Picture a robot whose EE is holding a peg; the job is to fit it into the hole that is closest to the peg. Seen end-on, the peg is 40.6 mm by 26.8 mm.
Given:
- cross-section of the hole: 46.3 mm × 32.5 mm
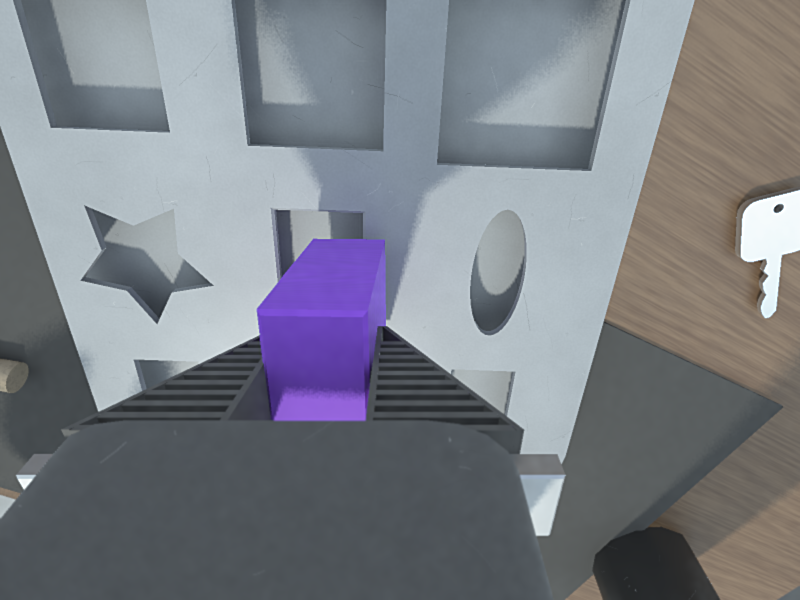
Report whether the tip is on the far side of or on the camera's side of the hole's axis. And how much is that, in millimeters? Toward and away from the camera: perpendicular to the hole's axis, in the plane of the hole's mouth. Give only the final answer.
Far side, 3 mm
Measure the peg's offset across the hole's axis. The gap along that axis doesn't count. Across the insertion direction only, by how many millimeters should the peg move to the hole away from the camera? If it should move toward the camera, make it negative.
-3 mm
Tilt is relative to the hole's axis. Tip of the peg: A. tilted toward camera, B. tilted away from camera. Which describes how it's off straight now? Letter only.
B
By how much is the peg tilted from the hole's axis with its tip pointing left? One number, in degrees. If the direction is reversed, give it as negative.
-3
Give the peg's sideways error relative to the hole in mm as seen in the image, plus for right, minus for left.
+13 mm
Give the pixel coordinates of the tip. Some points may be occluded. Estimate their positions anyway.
(351, 289)
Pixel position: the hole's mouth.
(320, 270)
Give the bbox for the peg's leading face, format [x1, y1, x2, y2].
[317, 241, 383, 333]
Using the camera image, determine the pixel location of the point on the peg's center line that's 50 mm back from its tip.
(329, 349)
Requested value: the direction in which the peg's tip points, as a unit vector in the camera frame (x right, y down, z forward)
[0.03, -0.37, 0.93]
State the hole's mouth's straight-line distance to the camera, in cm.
18.4 cm
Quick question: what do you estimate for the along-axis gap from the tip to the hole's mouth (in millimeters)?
2 mm
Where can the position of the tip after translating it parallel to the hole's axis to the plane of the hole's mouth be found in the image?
(352, 286)
